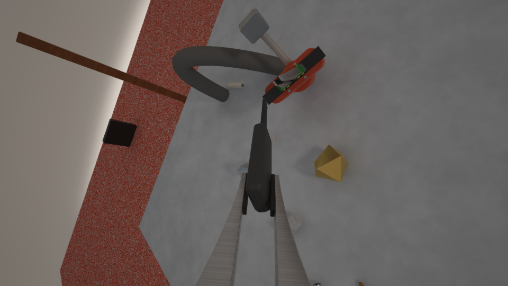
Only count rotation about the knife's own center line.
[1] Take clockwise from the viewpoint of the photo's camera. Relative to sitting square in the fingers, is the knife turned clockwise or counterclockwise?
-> counterclockwise

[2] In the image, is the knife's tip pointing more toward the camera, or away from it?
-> away
